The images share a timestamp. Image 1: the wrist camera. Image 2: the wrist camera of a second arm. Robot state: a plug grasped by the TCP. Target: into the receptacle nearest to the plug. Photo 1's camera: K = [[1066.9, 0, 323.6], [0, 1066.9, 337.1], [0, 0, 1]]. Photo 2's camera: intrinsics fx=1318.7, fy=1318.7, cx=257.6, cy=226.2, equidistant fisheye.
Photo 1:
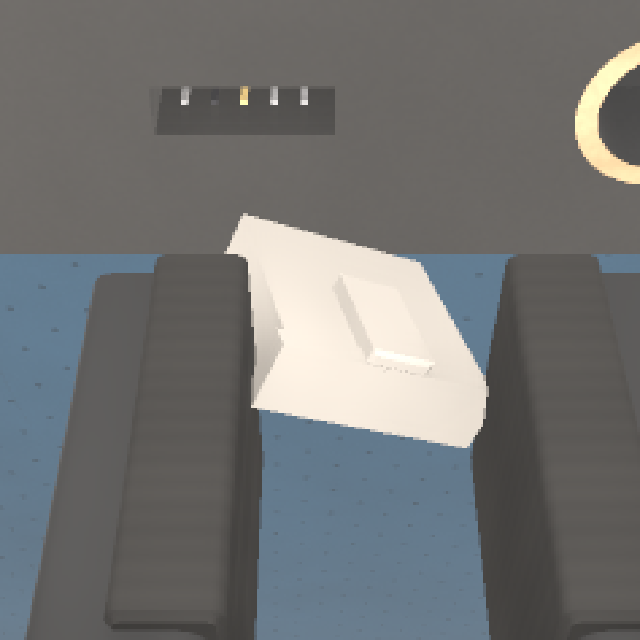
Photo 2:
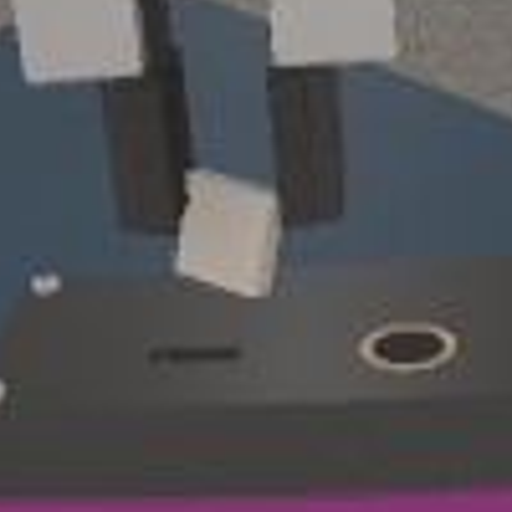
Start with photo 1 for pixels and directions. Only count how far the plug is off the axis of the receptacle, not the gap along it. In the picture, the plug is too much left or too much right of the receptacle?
Too much right
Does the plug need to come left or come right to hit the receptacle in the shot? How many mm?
Left, 8.0 mm
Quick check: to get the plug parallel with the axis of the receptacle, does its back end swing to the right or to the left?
left
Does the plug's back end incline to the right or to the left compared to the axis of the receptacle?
right
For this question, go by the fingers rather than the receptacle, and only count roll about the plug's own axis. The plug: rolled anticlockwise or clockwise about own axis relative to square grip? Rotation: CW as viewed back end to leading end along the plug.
clockwise
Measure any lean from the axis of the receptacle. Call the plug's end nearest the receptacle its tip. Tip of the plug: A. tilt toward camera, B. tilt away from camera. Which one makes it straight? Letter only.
A
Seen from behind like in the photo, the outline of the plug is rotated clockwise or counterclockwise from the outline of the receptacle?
clockwise
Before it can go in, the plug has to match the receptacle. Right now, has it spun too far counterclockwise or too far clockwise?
clockwise
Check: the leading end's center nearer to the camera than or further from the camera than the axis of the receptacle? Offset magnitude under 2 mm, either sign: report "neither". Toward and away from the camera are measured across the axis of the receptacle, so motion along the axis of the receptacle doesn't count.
further
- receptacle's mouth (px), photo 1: (243, 111)
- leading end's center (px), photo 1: (321, 262)
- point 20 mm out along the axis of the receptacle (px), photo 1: (232, 253)
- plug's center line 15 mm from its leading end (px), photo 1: (365, 364)
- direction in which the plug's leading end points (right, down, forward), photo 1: [-0.24, -0.60, 0.77]
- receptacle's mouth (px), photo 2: (194, 355)
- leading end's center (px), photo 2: (221, 283)
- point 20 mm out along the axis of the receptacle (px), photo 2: (182, 263)
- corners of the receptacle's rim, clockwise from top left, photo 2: (151, 349), (241, 346), (238, 360), (146, 363)
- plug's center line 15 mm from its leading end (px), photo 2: (234, 206)
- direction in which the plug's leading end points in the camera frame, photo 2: [-0.16, 0.96, 0.23]
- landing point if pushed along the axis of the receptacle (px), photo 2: (230, 362)
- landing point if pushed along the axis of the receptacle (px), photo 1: (321, 141)
